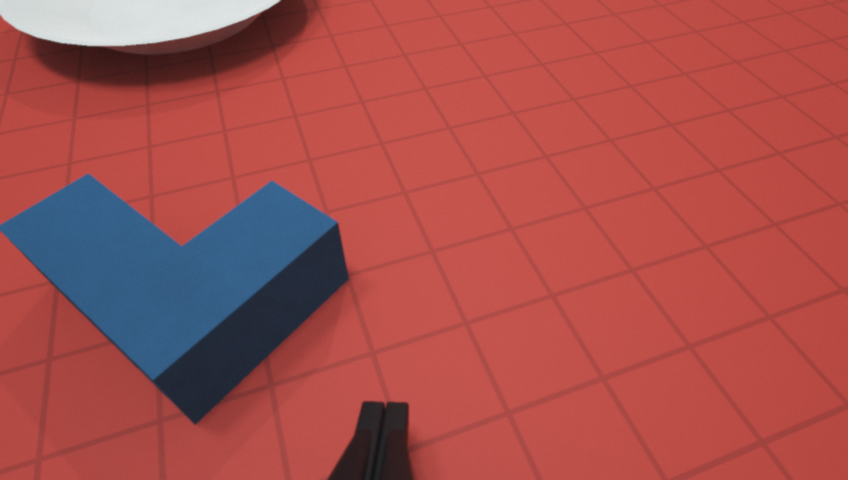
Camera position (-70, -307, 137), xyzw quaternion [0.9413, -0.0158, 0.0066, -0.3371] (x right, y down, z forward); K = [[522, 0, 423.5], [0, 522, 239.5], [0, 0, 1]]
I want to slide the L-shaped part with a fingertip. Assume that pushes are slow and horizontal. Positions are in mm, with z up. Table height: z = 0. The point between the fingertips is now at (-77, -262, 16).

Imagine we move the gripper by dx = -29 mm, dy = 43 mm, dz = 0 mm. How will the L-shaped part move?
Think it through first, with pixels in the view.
The push goes from (385, 418) to (285, 272).
In the view, it goes mostly up.
The center of mass is at (180, 282). Projected to the push's height, it's at (177, 278).
The push's line passes right of the center of mass.
Pushing up, right of the center of mass, turns it counterclockwise.
Answer: It slides, and turns counterclockwise by about 10° (seen from above).

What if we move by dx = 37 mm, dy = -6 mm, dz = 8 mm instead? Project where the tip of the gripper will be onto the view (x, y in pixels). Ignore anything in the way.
(553, 423)

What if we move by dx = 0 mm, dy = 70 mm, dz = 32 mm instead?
(382, 122)
